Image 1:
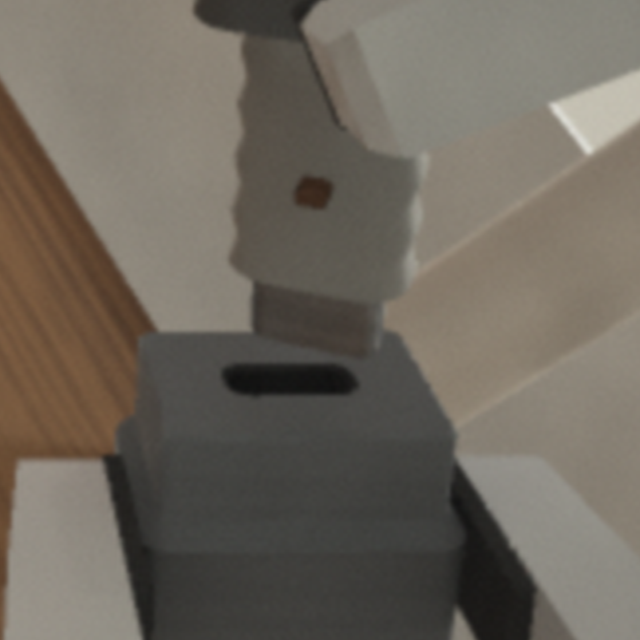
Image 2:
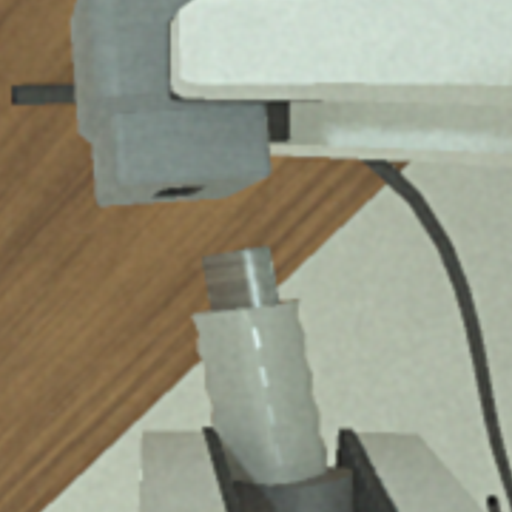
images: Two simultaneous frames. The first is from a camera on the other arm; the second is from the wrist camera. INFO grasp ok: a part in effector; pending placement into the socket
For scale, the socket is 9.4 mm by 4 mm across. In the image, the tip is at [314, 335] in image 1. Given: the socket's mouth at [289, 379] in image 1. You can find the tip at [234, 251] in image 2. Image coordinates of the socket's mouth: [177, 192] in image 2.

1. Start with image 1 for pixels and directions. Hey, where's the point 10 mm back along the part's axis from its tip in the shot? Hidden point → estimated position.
[325, 213]
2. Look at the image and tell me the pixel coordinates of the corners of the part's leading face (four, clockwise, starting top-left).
[261, 310], [380, 334], [371, 361], [248, 335]
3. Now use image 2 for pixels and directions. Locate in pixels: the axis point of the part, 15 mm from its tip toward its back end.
[259, 387]
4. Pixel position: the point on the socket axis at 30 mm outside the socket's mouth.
[200, 469]
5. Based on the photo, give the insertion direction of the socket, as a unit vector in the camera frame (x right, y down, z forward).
[-0.07, -0.99, 0.10]
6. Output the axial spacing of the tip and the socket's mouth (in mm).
6.9
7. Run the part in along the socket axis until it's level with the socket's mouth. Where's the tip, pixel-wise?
[228, 188]
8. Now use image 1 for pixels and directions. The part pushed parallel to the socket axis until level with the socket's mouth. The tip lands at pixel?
[307, 418]
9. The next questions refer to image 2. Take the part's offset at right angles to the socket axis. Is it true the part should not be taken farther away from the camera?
Yes
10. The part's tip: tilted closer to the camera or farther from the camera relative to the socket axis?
Closer
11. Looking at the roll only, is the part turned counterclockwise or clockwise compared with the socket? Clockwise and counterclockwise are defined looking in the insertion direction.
Clockwise
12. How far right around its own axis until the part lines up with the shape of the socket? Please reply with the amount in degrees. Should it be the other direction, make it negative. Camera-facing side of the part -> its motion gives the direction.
-25
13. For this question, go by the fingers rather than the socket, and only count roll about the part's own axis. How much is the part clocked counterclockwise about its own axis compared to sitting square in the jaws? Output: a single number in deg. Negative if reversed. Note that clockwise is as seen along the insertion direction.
-28
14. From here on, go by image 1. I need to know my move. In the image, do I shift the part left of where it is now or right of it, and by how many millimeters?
Left of it, 1.6 mm
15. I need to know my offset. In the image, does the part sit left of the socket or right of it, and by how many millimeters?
Right of it, 1.6 mm
